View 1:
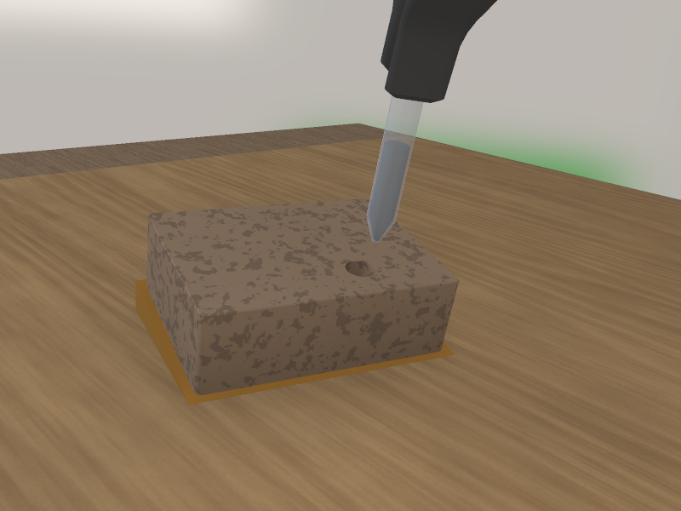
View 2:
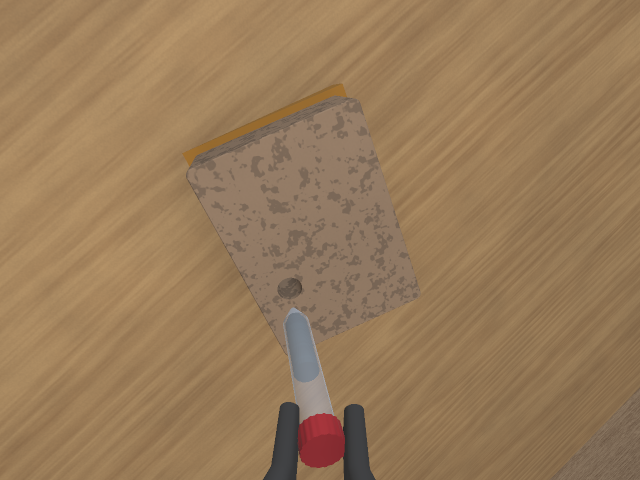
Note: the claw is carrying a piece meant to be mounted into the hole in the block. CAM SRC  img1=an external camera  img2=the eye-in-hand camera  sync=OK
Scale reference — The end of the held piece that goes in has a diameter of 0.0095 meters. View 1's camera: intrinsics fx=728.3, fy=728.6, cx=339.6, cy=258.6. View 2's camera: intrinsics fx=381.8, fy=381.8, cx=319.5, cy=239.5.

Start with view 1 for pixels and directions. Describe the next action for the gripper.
Shift the piece 3.3 mm left and 0.6 mm toward the camera. Then push it straight in.
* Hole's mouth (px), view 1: (360, 268)
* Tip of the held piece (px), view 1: (375, 241)
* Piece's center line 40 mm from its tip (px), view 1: (401, 125)
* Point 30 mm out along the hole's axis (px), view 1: (375, 186)
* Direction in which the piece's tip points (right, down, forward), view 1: [-0.17, 0.86, 0.48]
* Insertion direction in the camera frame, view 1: [-0.15, 0.87, 0.48]
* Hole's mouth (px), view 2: (289, 288)
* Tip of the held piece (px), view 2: (293, 310)
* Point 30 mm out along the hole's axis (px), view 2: (300, 332)
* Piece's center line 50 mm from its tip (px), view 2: (315, 414)
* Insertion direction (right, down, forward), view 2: [-0.19, -0.38, 0.91]
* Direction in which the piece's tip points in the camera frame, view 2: [-0.18, -0.40, 0.90]
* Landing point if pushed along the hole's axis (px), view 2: (289, 295)
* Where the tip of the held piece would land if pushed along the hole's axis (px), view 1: (370, 269)
